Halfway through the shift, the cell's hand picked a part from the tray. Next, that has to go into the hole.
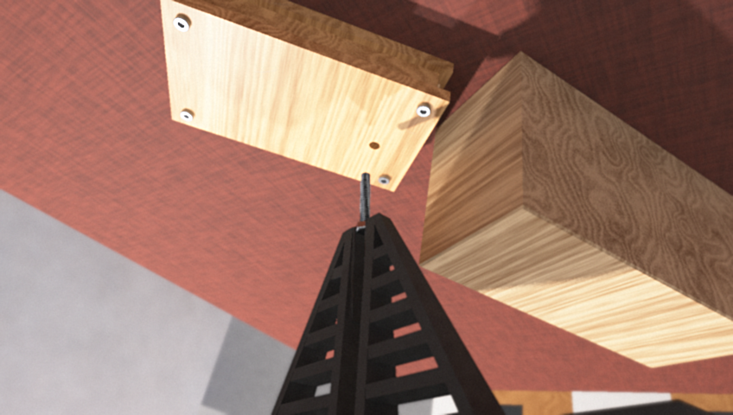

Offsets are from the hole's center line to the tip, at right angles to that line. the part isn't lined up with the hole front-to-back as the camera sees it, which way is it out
forward, toward the camera
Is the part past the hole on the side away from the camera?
No
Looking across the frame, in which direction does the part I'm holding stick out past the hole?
To the left.
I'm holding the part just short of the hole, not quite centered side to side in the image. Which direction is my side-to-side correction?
Rightward.
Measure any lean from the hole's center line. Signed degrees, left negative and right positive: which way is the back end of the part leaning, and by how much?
+9°
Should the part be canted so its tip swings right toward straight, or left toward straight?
Right
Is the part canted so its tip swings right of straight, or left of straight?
Left
